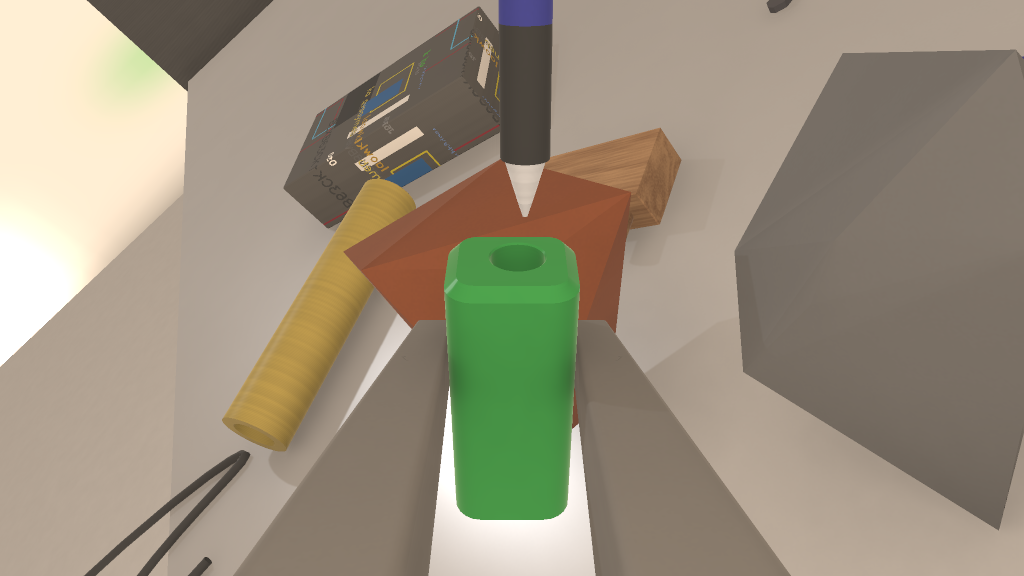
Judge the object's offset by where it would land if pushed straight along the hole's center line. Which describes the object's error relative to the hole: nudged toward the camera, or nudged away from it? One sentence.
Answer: It's nudged toward the camera.
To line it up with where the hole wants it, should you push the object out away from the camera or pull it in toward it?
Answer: Push out
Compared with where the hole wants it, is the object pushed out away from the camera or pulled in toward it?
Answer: Pulled in
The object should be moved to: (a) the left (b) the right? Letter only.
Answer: a
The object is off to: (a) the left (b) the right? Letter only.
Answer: b
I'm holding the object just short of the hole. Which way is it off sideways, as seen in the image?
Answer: Right.
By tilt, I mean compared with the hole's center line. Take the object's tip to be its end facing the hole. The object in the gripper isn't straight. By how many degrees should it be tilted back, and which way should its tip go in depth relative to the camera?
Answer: 6°, tip away from the camera
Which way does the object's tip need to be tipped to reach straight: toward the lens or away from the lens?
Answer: Away from the lens, by 6°.
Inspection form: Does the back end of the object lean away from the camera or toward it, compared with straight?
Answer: The back end leans 6° away from the camera.
